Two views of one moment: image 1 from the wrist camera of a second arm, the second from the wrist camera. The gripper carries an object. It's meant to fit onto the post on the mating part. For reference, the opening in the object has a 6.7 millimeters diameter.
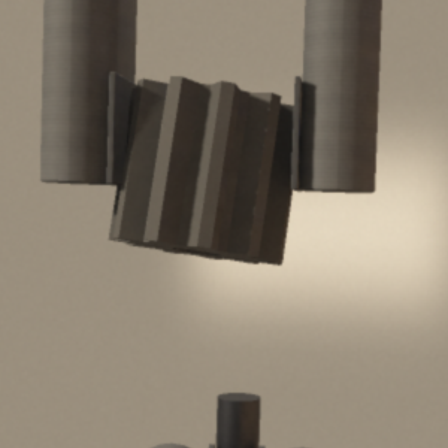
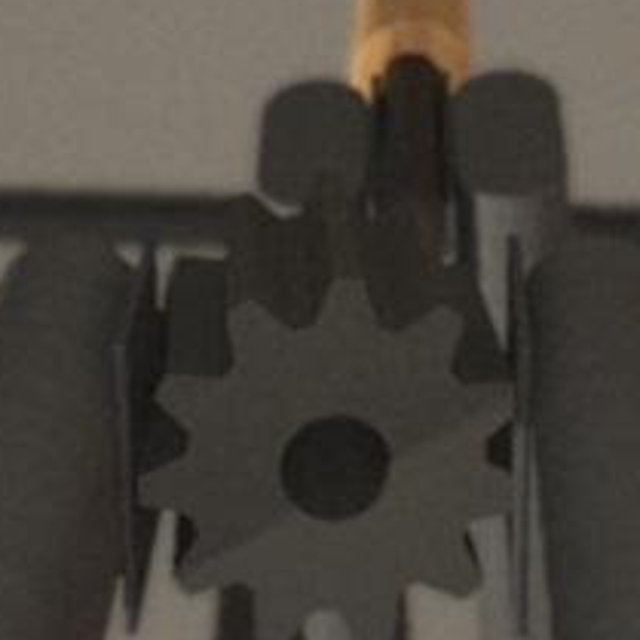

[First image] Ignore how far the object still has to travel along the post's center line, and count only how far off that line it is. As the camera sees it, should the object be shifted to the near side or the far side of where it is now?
the near side

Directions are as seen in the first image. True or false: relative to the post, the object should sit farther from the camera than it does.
False

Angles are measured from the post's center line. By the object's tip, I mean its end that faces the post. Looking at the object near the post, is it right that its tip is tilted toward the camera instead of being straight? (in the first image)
Yes

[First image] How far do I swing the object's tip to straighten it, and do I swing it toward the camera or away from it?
6°, away from the camera

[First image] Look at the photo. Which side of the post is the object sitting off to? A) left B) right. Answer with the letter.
A

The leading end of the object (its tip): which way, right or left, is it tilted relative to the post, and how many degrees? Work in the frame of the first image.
Left, 7°
